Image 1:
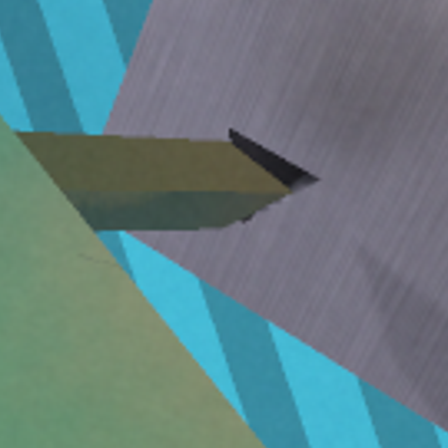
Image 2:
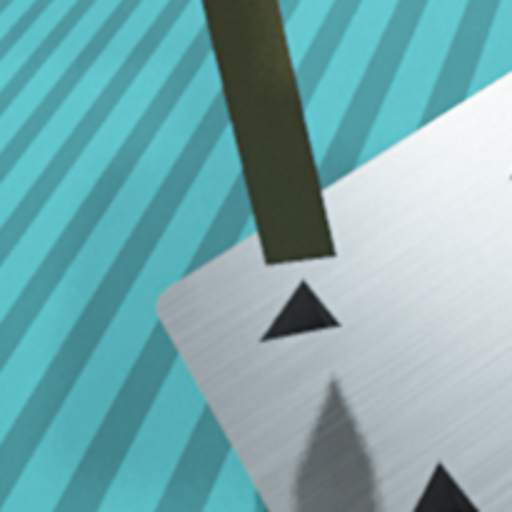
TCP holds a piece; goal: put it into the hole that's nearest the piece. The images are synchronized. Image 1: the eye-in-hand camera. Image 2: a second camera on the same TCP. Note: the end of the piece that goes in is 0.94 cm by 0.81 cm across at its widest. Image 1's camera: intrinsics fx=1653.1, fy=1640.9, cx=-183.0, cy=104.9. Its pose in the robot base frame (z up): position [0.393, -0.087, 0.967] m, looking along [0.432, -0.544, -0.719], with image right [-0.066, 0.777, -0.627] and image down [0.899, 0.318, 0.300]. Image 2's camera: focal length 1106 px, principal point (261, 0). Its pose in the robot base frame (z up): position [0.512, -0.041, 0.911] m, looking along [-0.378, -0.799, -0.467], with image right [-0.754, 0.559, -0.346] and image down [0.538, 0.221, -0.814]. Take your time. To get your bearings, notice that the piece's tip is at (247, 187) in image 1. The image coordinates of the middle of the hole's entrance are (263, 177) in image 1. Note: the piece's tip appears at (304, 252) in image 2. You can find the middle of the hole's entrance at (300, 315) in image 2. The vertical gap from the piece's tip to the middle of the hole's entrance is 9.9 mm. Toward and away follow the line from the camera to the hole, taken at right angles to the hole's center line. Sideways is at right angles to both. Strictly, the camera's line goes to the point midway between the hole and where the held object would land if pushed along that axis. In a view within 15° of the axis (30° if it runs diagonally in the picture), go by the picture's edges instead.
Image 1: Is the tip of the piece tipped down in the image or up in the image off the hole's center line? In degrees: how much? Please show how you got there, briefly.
Tip at (247, 187)
20 mm back along its center line: (132, 185)
If it were straight, that would be at (154, 257)
The difference has a component of 70.7 px up in the image
At about 10.59 px/mm, that's 70.7 / 10.59 = 6.7 mm
Its back end leans asin(6.7 / 20) = 20° that way, so its tip points down in the image
Answer: 20° down

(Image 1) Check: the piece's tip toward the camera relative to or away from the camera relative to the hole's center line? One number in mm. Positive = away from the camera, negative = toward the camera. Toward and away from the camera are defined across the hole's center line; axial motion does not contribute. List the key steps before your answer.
Image 1: tip at (247, 187), hole at (263, 177)
Image 2: tip at (304, 252), hole at (300, 315)
Let g be the gap along the axis, d the offset away from image 1's camera, and s the offset downward in image 1
s ≈ -0.1 mm
In image 1 it looks 1.9 mm out along the axis: 0.54 g + 0.84 d = 1.9
In image 2 it looks 6.6 mm out along the axis: 0.73 g + 0.19 d - 0.66 s = 6.6
Solving: g = 10.0 mm, d = -4.2 mm
Answer: -4.2

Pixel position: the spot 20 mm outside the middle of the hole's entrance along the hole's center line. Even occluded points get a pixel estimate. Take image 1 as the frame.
(177, 242)

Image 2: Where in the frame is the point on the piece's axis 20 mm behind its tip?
(269, 103)

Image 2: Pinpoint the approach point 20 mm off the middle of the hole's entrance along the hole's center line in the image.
(247, 204)

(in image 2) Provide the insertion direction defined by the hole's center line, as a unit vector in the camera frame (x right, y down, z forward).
[0.35, 0.81, 0.47]

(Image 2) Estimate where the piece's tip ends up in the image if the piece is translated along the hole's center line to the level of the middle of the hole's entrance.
(329, 306)

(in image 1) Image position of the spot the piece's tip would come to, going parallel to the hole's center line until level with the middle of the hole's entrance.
(287, 157)
